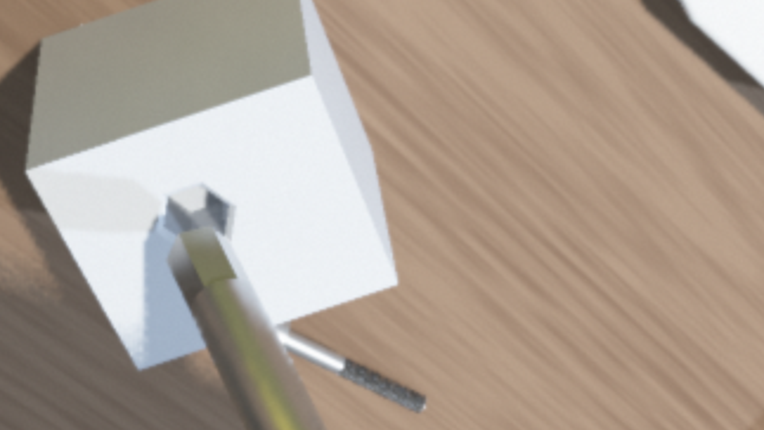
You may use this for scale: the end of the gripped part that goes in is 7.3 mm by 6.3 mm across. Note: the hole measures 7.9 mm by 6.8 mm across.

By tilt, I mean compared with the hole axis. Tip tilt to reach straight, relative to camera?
7.3° away from the camera.
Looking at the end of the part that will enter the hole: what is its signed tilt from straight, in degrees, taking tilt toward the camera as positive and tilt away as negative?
7.3°
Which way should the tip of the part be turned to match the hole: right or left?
Right
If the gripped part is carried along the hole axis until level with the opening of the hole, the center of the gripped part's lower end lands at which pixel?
x=196, y=218
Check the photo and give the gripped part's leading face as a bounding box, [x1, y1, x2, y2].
[170, 227, 224, 271]
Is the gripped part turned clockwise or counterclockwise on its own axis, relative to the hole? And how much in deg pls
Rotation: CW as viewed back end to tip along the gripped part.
Clockwise, 14.7°
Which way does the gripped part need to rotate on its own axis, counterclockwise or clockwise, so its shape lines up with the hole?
Counterclockwise
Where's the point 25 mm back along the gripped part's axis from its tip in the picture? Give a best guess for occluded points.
x=270, y=397
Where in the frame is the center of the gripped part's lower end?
x=197, y=250
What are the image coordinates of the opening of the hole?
x=196, y=219
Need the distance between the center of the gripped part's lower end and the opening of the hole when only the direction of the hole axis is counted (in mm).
7.0 mm
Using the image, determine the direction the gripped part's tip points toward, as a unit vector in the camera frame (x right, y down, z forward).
[-0.44, -0.71, 0.55]
